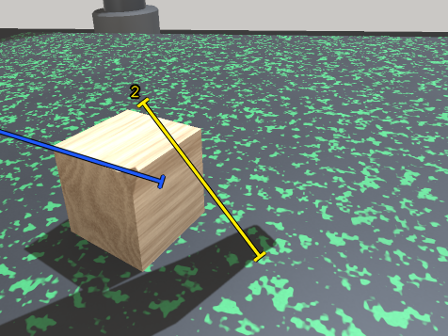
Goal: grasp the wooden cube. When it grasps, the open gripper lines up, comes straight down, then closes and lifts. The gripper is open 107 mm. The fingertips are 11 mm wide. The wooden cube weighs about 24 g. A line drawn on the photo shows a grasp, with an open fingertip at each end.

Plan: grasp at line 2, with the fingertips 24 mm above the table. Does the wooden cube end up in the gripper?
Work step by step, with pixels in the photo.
Open fingertips: (143, 102) and (259, 256)
Way in: clear.
The fingers overlap it by 10 mm from their tips.
They meet a corner or a slope.
That's too steep for friction to hold.
Answer: No.
